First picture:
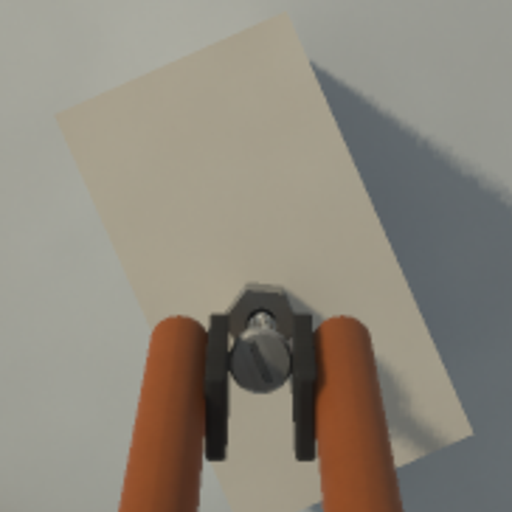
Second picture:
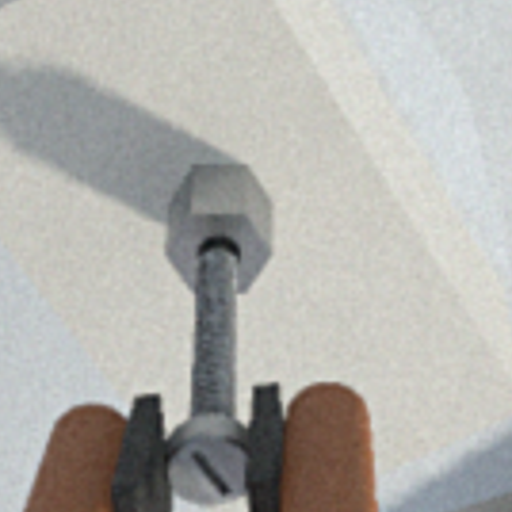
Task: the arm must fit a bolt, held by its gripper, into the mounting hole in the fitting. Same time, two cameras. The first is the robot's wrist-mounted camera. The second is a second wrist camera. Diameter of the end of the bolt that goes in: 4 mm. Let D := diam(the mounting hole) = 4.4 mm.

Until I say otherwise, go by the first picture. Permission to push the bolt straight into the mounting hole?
Yes. It's lined up and straight, so push it straight in.

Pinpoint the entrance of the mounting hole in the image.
[261, 323]

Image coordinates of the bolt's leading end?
[262, 327]

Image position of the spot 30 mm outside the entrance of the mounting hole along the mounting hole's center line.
[261, 358]

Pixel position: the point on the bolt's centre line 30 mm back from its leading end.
[260, 361]

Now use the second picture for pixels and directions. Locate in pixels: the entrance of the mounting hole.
[218, 254]

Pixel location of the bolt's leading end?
[217, 266]

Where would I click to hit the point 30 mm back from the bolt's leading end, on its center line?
[211, 467]

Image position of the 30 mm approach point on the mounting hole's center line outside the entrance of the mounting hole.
[210, 449]

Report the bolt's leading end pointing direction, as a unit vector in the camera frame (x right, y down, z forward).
[-0.07, -0.49, 0.87]

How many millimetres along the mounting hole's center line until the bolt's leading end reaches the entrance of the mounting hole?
2.3 mm

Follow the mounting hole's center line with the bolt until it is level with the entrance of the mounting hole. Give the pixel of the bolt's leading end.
[217, 253]

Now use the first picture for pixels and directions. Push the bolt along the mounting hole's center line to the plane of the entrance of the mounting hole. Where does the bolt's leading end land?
[262, 324]

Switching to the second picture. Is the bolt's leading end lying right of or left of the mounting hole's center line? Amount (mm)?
Left, 0.1 mm
